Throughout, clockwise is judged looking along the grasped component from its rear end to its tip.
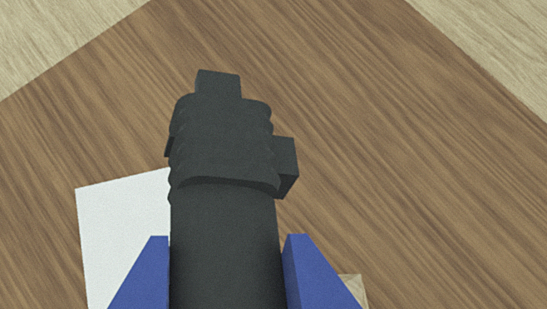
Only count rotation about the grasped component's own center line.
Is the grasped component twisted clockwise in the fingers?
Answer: yes
